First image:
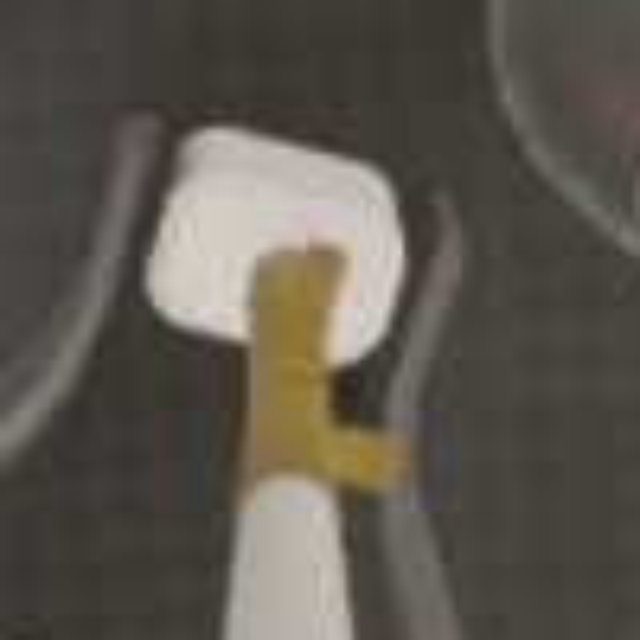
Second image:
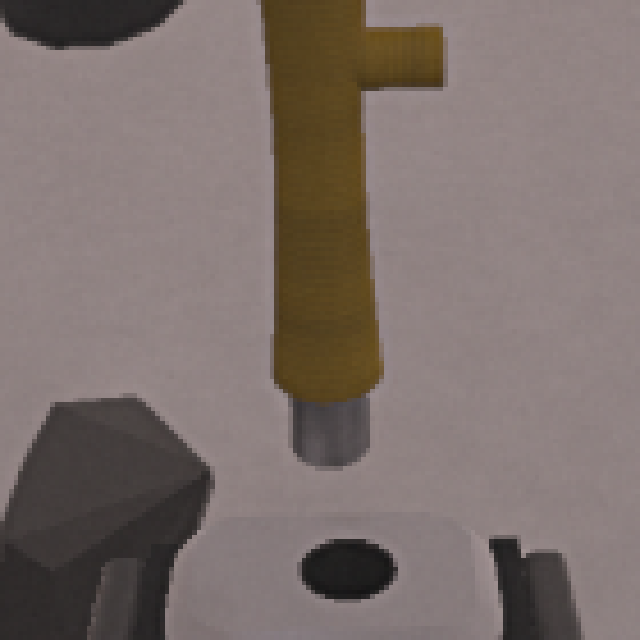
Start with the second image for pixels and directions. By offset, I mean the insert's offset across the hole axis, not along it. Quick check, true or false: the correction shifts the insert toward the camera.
True
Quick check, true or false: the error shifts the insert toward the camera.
False
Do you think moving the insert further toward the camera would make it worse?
No
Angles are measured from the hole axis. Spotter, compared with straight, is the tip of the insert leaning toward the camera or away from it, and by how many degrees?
Away from the camera, 4°
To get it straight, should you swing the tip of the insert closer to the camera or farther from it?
closer
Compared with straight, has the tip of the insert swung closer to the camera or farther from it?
farther
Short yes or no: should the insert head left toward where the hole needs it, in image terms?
No
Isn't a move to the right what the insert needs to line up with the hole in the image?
Yes
